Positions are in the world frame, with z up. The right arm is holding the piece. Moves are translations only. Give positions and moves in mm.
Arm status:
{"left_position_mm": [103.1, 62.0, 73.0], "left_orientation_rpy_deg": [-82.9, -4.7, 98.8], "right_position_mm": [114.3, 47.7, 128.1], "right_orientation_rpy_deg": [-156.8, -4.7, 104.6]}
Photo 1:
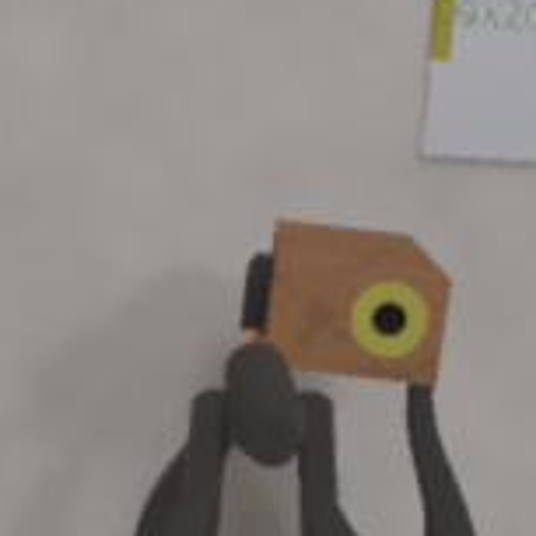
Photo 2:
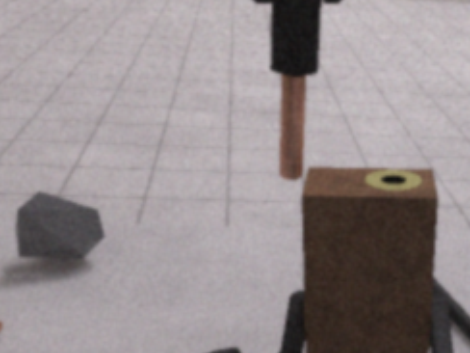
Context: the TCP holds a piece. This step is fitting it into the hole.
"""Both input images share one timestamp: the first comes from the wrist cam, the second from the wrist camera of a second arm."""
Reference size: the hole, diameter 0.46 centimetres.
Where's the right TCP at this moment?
[114.3, 47.7, 128.1]
